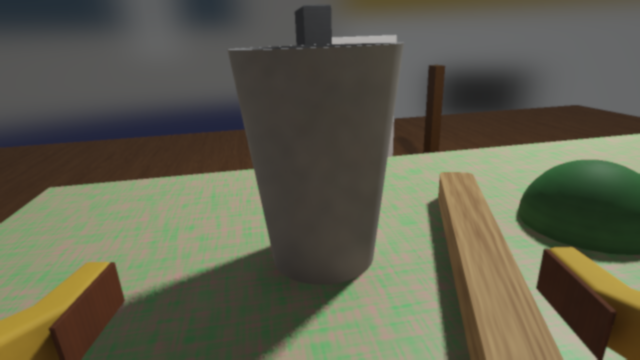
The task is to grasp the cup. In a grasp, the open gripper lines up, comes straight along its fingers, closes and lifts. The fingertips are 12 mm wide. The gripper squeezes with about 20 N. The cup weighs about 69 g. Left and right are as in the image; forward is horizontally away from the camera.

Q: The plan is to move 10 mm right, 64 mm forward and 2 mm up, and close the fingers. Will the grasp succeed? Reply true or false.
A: false

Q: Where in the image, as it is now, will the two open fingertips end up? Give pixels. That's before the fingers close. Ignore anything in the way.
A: [219, 183] and [478, 175]

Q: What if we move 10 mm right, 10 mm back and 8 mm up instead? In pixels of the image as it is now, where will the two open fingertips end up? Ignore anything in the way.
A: [134, 275] and [614, 261]

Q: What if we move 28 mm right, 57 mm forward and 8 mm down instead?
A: [263, 211] and [528, 203]

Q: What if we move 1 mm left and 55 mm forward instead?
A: [186, 197] and [459, 188]
